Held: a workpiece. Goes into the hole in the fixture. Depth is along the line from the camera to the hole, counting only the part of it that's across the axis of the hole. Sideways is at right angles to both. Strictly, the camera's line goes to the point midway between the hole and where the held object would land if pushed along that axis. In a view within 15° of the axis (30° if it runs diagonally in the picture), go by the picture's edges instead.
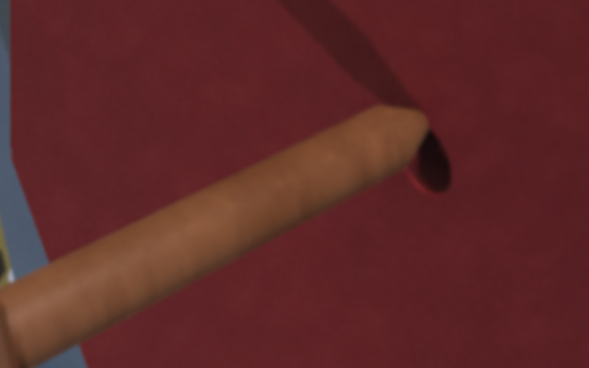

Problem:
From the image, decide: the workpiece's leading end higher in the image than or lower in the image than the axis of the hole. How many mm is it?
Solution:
2.2 mm higher
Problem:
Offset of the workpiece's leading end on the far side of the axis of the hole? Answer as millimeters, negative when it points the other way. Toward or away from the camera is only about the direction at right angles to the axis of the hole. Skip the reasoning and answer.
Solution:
-1.8
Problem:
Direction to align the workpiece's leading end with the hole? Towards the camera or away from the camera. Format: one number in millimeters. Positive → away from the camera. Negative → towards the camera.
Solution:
+1.8
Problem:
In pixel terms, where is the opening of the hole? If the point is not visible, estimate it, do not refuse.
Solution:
[423, 158]
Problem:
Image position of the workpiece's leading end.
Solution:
[419, 121]
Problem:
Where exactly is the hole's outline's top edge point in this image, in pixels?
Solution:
[405, 124]
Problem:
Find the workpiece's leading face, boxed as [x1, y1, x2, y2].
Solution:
[411, 110, 428, 133]
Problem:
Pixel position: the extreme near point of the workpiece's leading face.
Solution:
[426, 118]
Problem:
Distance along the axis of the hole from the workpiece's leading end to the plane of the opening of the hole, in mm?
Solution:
0.1 mm
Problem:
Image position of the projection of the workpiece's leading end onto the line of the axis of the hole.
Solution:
[421, 159]
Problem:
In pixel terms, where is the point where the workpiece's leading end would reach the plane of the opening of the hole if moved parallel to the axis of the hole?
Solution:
[421, 121]
